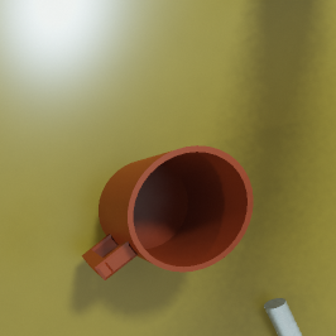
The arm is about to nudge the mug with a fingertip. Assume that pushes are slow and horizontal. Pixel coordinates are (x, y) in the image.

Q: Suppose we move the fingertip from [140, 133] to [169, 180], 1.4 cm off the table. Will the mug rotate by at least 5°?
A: Yes
